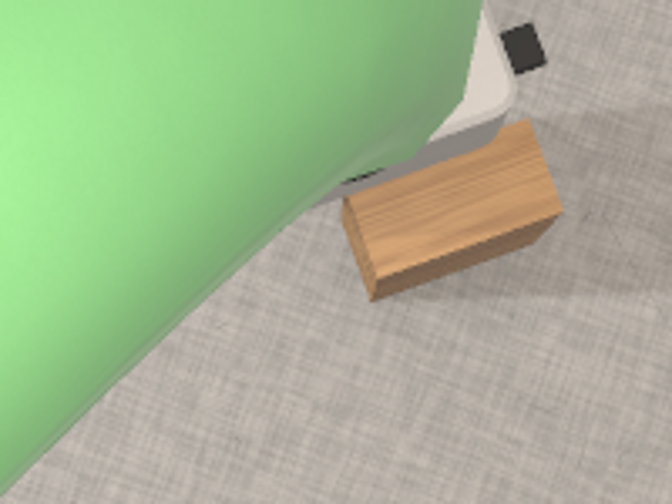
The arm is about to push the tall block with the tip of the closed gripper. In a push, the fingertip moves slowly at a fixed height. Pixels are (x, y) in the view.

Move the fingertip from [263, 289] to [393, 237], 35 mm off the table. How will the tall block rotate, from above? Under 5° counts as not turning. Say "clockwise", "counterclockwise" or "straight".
straight
